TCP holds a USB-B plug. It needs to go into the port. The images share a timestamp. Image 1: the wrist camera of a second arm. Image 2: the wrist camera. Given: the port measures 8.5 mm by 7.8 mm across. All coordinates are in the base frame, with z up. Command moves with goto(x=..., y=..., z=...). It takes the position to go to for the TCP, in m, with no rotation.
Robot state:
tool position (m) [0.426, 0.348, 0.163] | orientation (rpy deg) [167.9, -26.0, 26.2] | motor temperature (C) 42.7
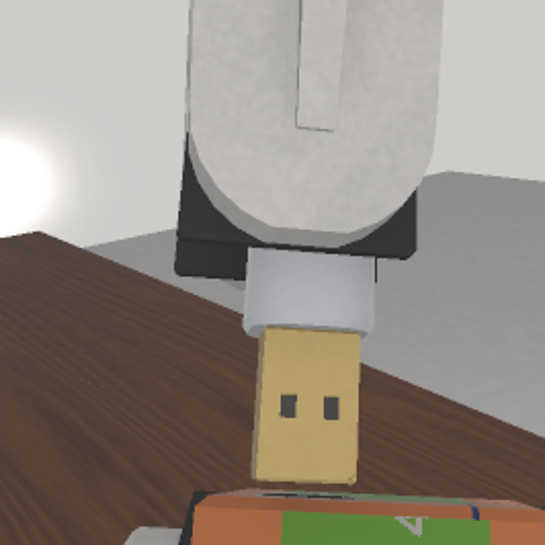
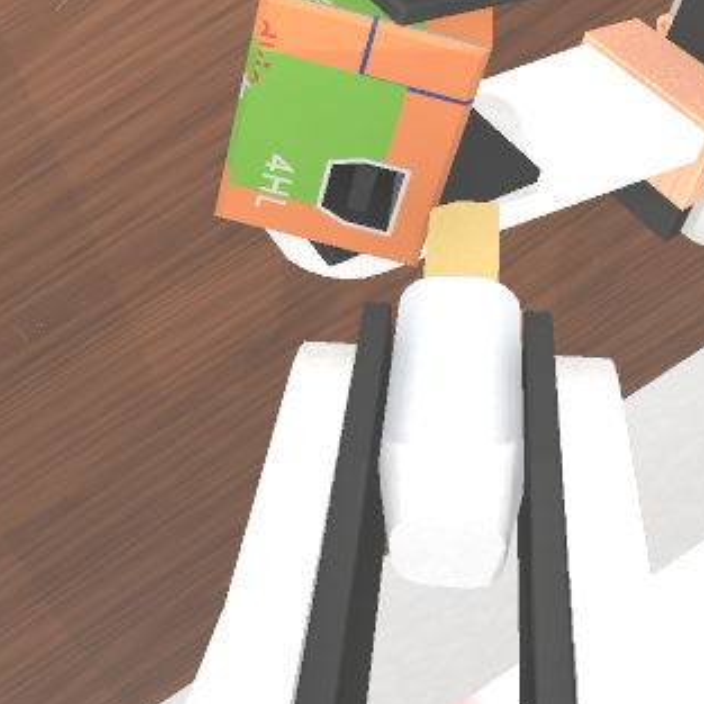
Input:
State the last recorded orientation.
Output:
[167.9, -26.0, 26.2]
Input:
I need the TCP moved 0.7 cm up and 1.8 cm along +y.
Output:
goto(x=0.426, y=0.366, z=0.170)
